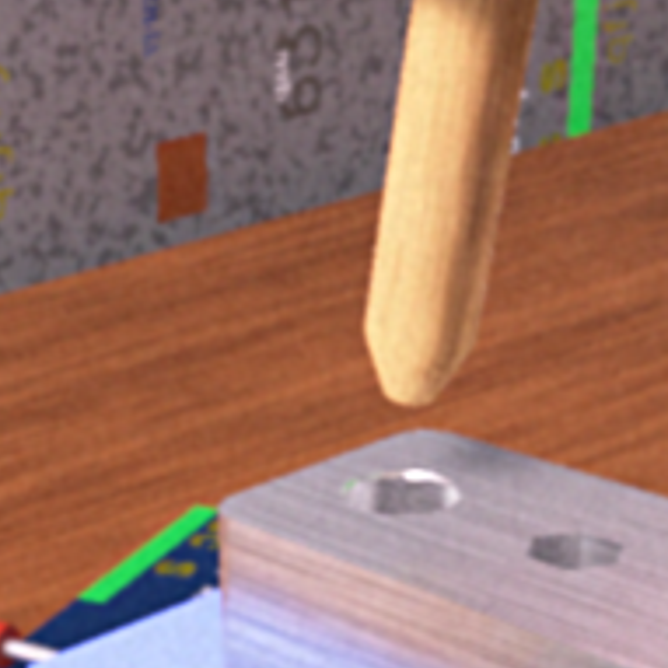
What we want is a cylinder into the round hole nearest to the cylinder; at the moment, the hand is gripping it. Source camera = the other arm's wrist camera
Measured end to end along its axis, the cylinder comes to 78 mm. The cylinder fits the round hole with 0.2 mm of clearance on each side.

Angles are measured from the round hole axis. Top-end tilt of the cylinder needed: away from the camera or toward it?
The top end needs tilting 10° away from the camera.

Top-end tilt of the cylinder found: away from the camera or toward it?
The top end is tilted 10° toward the camera.

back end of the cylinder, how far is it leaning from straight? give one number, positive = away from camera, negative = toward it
-10°

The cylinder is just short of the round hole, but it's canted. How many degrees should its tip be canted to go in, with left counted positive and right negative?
-7°

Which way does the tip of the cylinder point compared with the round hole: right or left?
Left

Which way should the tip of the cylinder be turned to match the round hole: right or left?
Right

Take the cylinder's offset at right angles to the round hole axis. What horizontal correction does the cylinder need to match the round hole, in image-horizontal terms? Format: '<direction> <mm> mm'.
left 0.7 mm

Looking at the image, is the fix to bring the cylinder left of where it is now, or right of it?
The fix is to bring it left.
